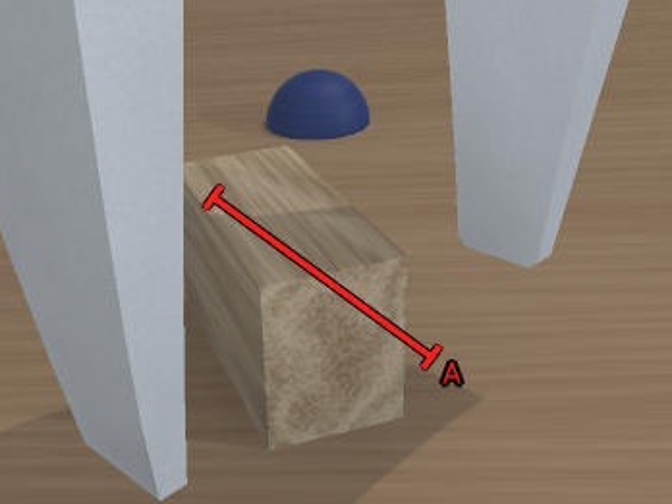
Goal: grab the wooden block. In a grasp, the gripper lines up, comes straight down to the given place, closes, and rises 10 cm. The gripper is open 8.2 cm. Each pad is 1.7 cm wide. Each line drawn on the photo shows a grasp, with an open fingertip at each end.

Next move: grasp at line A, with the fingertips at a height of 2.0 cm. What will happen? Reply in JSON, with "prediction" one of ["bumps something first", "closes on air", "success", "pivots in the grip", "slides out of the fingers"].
{"prediction": "success"}
